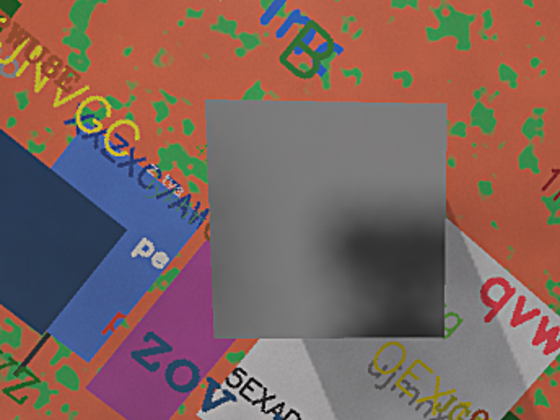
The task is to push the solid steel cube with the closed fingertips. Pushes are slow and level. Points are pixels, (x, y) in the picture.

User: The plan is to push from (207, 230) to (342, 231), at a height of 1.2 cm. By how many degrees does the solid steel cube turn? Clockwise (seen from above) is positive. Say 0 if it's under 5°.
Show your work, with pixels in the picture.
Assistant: In the picture, it goes mostly right.
The center of mass is at (346, 229). Projected to the push's height, it's at (353, 231).
The push's line passes through the center of mass.
Pushing right, through the center of mass, slides it with almost no turn.
Answer: 0
